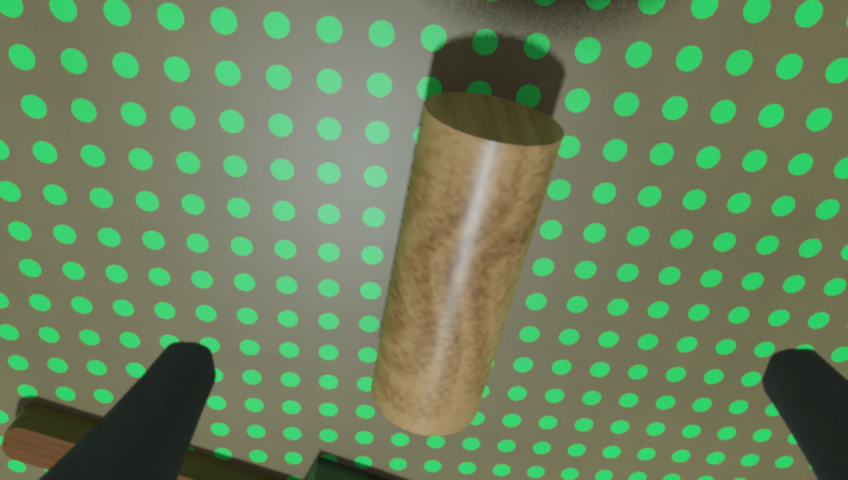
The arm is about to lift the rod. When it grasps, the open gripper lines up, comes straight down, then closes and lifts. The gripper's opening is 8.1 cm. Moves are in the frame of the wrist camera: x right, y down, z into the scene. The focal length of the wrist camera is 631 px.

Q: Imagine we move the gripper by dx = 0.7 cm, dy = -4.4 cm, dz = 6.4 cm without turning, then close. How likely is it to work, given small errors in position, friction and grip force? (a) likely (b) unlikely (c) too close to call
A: a

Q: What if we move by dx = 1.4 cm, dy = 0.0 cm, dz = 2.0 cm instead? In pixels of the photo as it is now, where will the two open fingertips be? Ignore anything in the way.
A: (330, 340) and (783, 345)

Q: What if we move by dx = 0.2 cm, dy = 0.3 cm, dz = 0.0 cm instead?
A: (225, 382) and (777, 388)
